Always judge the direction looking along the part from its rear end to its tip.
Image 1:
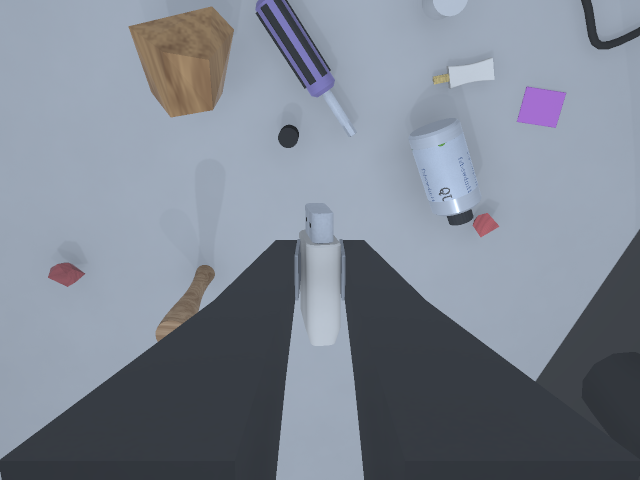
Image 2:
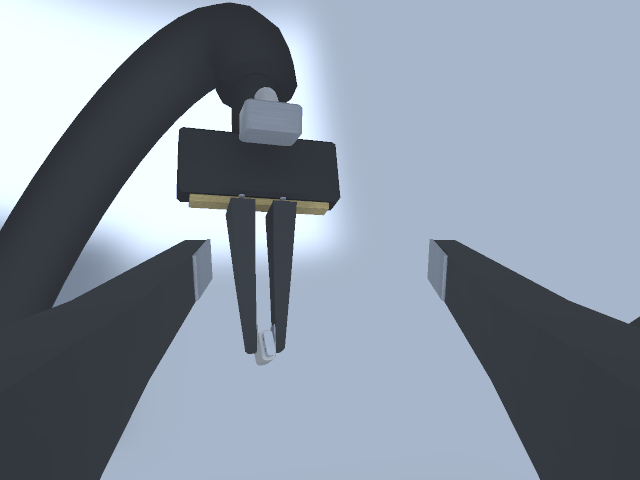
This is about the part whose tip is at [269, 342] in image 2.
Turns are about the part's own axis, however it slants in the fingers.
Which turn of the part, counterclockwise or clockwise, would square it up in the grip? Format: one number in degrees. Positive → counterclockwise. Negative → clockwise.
9
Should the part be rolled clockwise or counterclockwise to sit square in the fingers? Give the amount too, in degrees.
counterclockwise, 9°
